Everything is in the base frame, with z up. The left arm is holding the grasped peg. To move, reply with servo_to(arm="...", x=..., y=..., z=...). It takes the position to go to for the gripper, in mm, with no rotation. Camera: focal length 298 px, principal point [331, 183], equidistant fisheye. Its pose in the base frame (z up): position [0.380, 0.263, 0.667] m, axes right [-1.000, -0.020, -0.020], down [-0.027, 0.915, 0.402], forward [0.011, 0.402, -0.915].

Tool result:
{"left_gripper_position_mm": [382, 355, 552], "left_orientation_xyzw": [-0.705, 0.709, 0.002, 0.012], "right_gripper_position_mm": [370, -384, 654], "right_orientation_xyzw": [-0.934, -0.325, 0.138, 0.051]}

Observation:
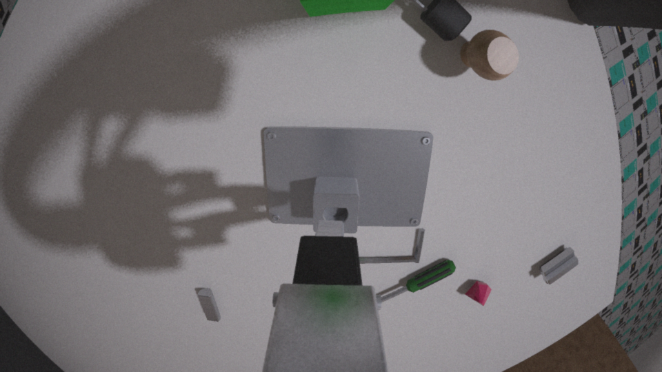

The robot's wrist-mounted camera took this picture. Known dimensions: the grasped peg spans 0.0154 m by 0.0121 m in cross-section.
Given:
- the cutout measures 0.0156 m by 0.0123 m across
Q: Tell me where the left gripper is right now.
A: [382, 355, 552]

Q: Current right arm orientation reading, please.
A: [-0.934, -0.325, 0.138, 0.051]

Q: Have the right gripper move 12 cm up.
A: servo_to(arm="right", x=370, y=-384, z=774)

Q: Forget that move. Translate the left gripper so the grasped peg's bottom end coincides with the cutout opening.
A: servo_to(arm="left", x=379, y=362, z=527)
